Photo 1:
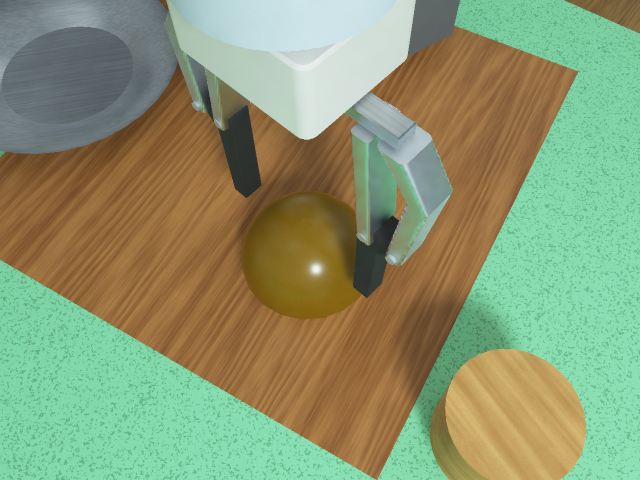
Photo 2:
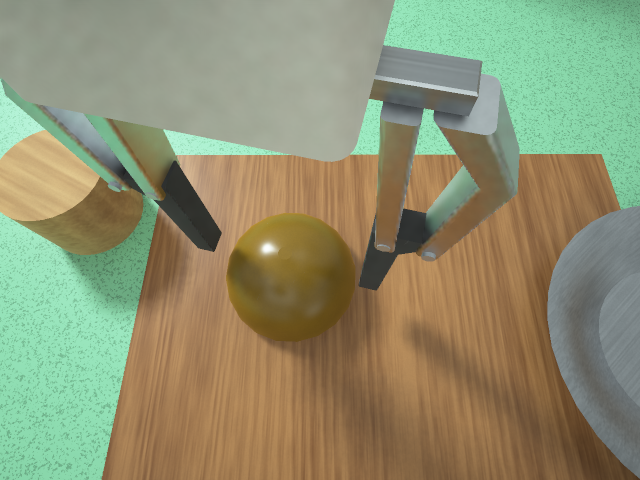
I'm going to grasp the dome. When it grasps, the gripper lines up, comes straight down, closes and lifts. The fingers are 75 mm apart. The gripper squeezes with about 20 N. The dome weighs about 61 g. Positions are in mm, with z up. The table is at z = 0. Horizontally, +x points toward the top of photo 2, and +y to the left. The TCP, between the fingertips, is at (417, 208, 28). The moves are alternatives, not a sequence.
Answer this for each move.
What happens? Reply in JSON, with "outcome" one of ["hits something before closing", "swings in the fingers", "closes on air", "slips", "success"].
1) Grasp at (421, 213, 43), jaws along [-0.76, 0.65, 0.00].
{"outcome": "closes on air"}
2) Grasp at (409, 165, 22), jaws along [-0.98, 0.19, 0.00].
{"outcome": "closes on air"}
